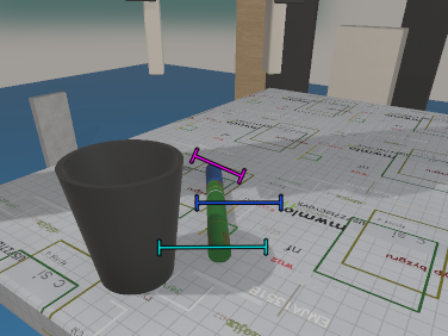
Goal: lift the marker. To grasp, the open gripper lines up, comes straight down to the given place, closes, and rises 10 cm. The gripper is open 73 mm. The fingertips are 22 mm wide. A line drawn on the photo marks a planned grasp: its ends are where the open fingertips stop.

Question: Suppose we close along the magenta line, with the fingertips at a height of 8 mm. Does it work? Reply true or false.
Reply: false
